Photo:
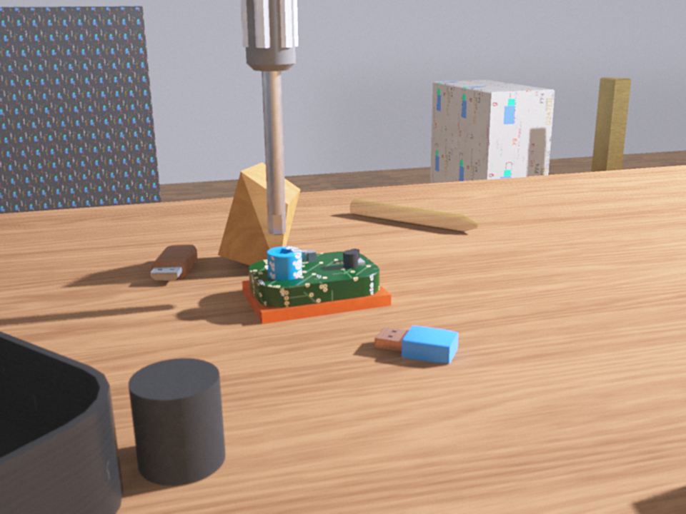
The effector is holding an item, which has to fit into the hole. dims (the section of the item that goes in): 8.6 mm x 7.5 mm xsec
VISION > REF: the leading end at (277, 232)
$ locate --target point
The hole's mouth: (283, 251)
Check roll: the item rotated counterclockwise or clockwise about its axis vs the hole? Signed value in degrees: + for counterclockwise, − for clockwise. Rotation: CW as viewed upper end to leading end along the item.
21

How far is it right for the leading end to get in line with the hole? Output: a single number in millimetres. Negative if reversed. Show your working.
Leading end at (277, 232), hole at (283, 251)
Gap along the axis ≈ 5.8 mm
Pushed straight in, it lands at (277, 244)
Its miss has a component of 5.9 px left
Scale that way ≈ 2.13 px/mm
Offset = 5.9 / 2.13 = 2.8 mm
Answer: 2.8

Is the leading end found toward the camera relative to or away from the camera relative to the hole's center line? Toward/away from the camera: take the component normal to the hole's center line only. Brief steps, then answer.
Leading end at (277, 232), hole at (283, 251)
Gap along the axis ≈ 5.8 mm
Pushed straight in, it lands at (277, 244)
Its miss has a component of 7.0 px away from the camera
Scale that way ≈ 0.62 px/mm
Offset = 7.0 / 0.62 = 11.3 mm
Answer: Away

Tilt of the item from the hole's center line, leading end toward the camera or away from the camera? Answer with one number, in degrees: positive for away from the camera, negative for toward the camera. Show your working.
If it were straight, the item would be seen about 74° from end-on
It's seen about 73° from end-on
Its upper end leans 74 - 73 = 1° toward the camera, so its leading end points away from the camera
Answer: 1
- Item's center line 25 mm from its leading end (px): (275, 181)
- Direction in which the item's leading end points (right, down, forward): [0.00, 0.94, 0.33]
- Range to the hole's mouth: 33.0 cm
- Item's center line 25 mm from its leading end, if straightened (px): (275, 181)
